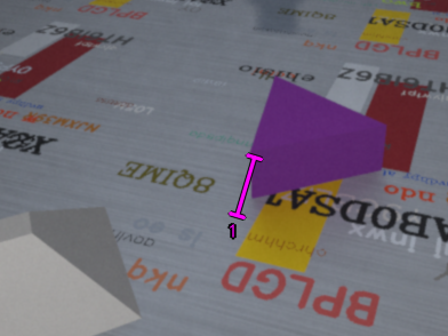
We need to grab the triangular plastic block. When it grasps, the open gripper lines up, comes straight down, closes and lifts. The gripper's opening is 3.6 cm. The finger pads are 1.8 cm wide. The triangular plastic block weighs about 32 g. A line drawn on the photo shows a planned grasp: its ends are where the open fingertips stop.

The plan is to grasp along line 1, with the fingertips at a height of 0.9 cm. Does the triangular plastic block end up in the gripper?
No
